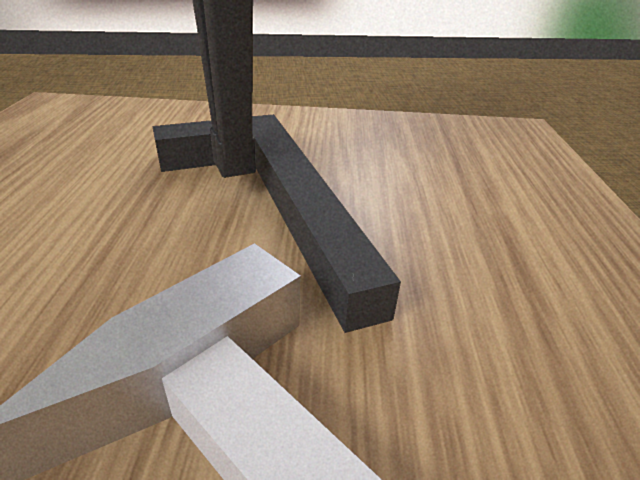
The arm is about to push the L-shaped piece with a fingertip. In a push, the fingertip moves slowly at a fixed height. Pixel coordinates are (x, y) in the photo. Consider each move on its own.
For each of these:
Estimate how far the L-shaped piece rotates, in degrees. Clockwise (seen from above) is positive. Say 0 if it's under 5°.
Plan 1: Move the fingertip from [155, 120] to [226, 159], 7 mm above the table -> 0
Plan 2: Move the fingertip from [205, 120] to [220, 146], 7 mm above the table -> 0
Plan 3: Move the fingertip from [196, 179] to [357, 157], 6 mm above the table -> 35
